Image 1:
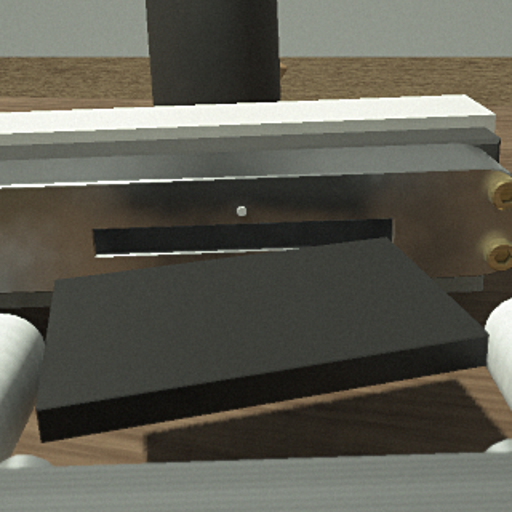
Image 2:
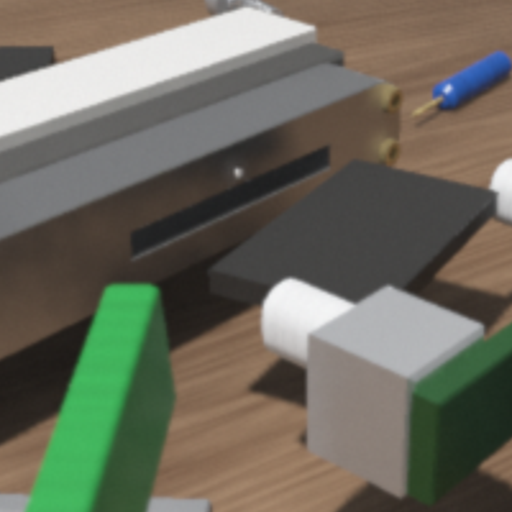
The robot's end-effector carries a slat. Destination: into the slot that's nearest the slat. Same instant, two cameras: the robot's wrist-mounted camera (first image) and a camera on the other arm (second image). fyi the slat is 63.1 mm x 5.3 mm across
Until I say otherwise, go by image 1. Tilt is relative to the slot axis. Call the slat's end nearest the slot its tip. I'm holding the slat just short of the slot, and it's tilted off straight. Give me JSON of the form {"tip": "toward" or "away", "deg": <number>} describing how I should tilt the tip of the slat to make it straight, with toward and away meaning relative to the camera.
{"tip": "toward", "deg": 2}

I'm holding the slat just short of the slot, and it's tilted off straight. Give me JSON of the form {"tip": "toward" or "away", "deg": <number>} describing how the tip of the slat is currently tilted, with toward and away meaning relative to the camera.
{"tip": "away", "deg": 2}

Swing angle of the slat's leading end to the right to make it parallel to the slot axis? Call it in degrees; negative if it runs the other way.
12

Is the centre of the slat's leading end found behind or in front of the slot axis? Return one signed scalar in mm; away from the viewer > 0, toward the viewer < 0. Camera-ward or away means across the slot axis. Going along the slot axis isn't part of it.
-0.7

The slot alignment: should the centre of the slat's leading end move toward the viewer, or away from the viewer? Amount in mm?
0.7 mm away

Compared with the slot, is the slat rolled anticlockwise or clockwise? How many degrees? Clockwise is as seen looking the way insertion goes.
0 deg
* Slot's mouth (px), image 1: (243, 237)
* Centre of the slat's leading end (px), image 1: (229, 269)
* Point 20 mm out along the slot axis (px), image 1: (242, 281)
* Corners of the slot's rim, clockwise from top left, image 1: (92, 230), (393, 219), (392, 245), (95, 255)
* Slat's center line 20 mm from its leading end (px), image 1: (252, 323)
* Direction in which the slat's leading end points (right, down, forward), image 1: [-0.21, -0.28, 0.94]
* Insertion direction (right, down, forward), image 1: [0.00, -0.30, 0.95]
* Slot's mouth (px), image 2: (238, 197)
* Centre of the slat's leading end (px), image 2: (287, 219)
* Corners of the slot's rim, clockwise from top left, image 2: (131, 233), (330, 144), (329, 167), (133, 258)
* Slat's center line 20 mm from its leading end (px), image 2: (370, 240)
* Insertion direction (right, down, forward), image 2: [-0.81, -0.36, 0.47]
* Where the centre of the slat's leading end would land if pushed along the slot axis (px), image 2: (231, 197)
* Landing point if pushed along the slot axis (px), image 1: (231, 234)

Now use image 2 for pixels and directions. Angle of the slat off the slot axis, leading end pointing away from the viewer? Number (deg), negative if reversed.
-10

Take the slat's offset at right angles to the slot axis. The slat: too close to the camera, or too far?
Too close

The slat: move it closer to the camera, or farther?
Farther
